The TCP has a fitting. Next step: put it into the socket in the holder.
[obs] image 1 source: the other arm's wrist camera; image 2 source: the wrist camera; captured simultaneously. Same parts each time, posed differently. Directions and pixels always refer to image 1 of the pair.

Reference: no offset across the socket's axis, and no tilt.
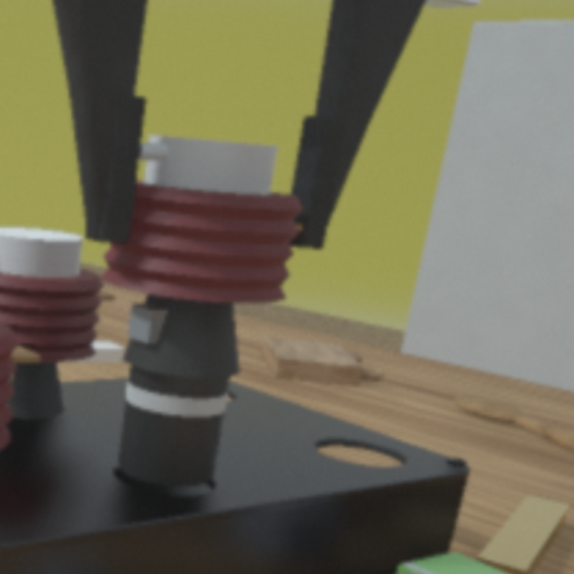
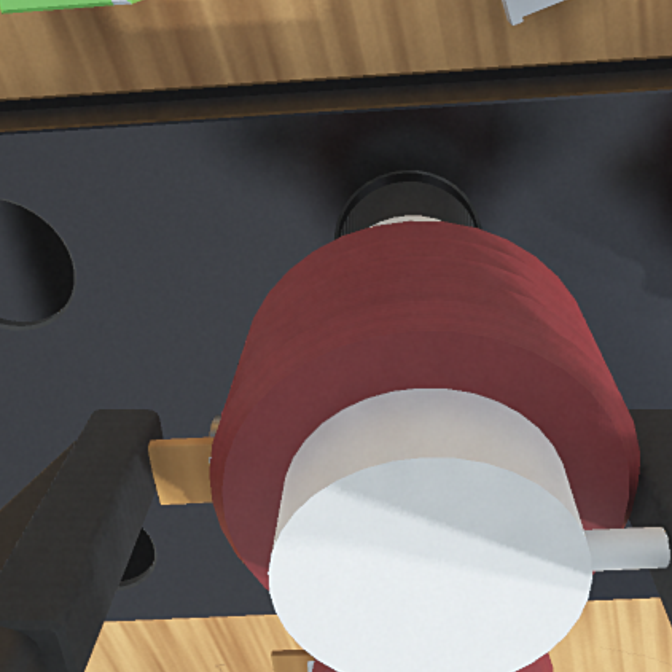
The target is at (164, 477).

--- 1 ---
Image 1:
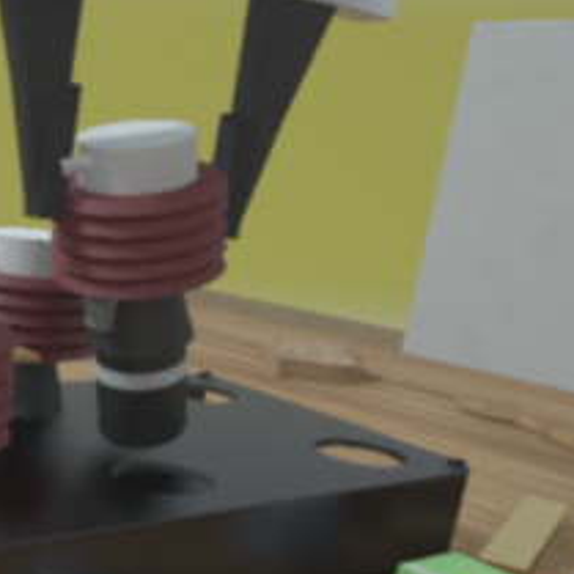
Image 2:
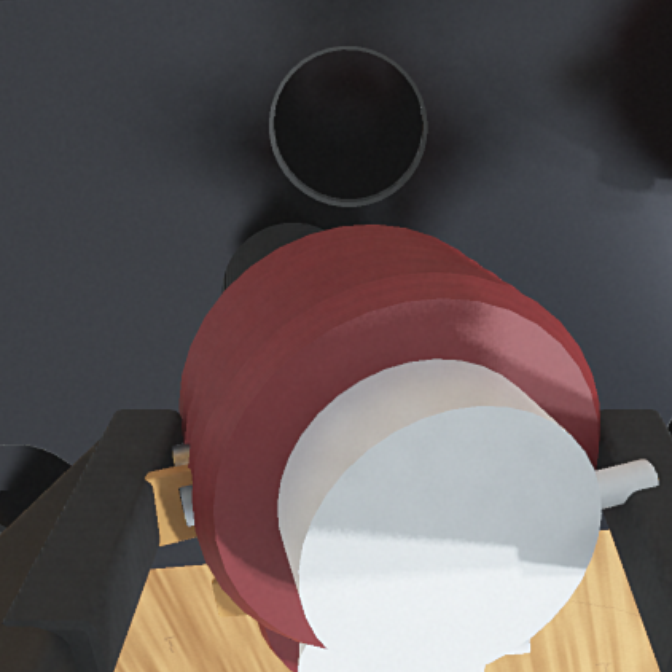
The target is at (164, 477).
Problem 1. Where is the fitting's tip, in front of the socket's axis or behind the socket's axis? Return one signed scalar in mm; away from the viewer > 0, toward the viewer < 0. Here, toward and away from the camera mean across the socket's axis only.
+28
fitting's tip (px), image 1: (141, 428)

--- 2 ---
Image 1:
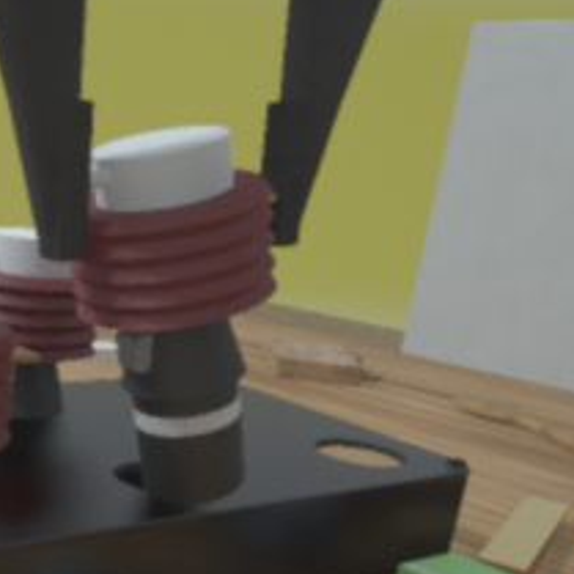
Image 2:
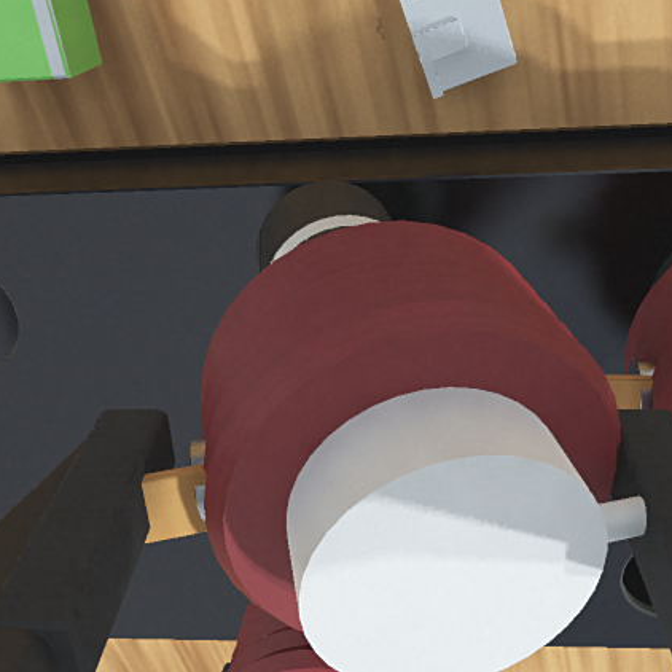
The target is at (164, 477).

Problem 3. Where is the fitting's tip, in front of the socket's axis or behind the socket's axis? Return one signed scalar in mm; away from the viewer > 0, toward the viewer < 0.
-11
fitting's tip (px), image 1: (194, 481)

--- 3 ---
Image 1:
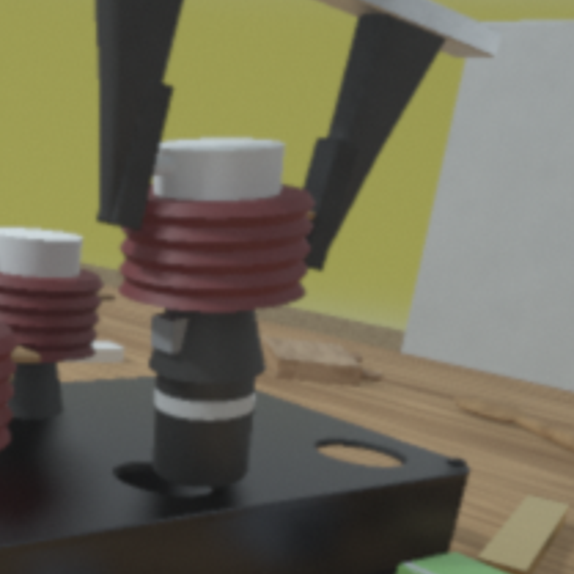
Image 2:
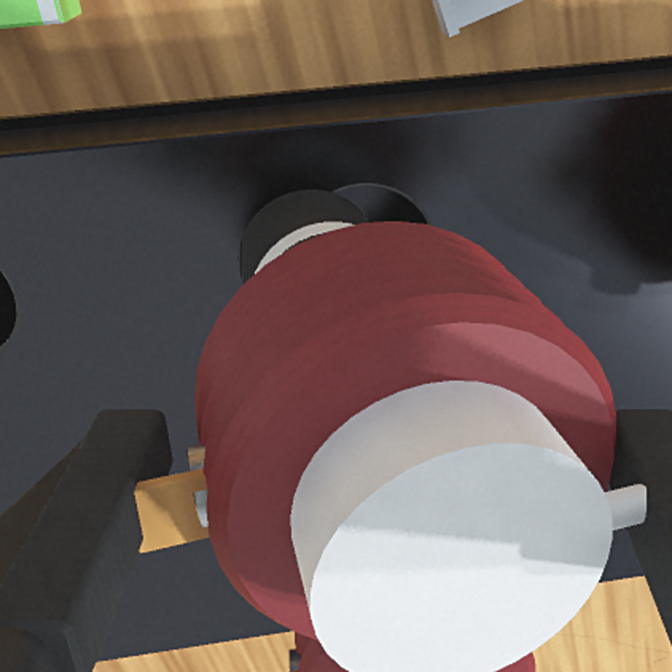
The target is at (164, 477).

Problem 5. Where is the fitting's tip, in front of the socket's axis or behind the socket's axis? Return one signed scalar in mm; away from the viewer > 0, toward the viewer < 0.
+6
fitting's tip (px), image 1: (200, 469)

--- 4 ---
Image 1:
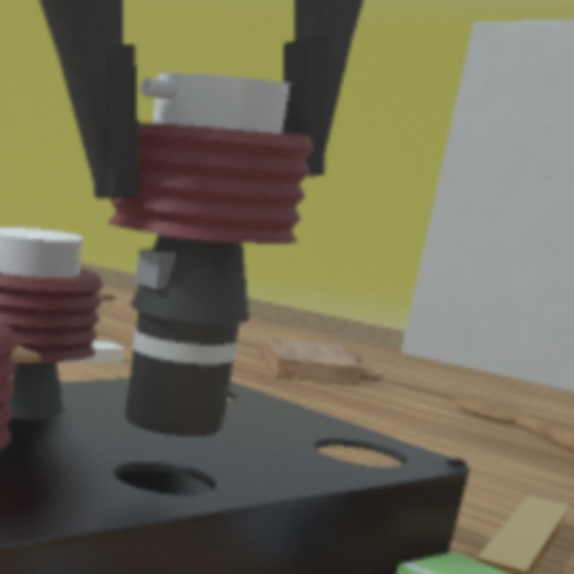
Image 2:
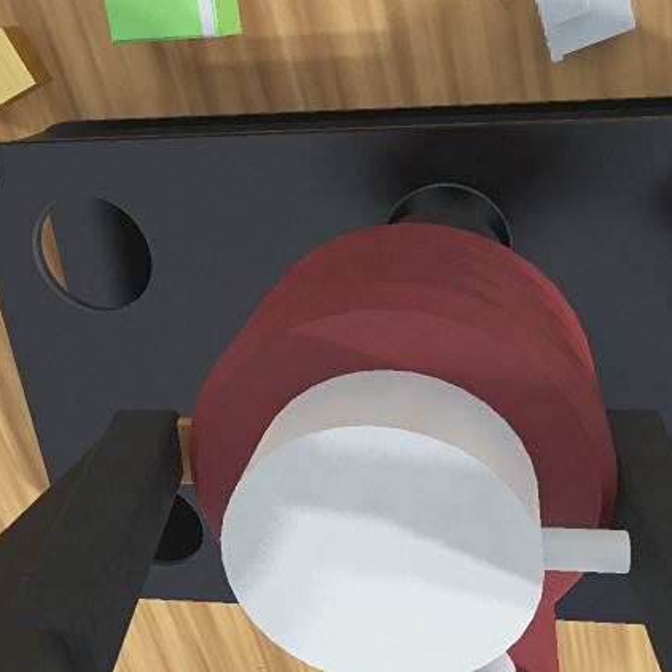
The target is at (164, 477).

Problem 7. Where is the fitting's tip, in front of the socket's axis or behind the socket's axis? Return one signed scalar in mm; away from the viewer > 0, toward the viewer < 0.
0
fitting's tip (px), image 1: (173, 423)
